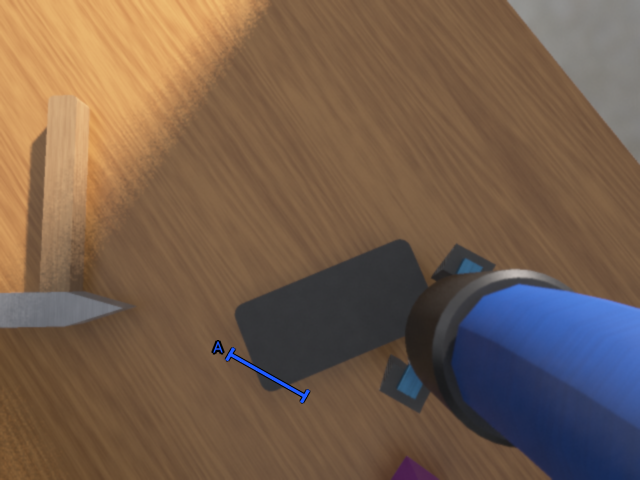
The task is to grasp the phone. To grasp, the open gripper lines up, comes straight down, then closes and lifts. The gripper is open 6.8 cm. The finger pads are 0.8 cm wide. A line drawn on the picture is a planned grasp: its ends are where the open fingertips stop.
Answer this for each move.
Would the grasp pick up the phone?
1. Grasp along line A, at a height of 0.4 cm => No
